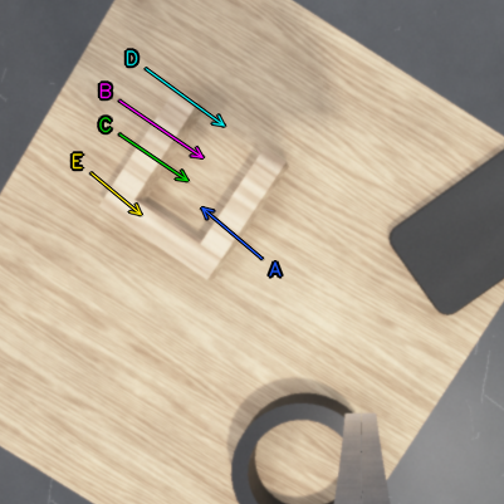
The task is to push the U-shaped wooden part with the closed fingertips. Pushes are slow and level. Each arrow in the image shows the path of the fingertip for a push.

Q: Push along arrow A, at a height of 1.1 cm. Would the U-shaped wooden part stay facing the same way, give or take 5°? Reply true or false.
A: true
